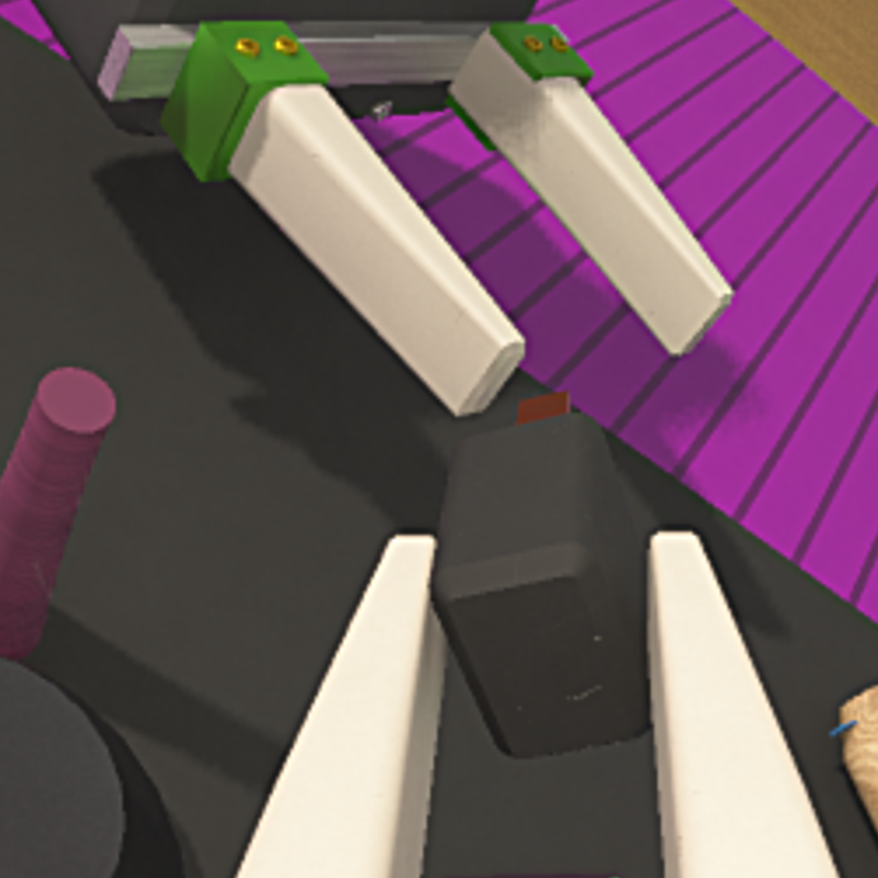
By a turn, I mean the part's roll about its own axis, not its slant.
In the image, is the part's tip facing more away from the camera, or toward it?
Away

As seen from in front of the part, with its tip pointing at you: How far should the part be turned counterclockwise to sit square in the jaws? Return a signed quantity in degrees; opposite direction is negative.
15.6

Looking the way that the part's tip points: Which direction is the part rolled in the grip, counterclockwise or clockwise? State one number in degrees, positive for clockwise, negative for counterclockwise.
-15.6

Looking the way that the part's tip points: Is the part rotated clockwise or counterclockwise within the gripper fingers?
Counterclockwise
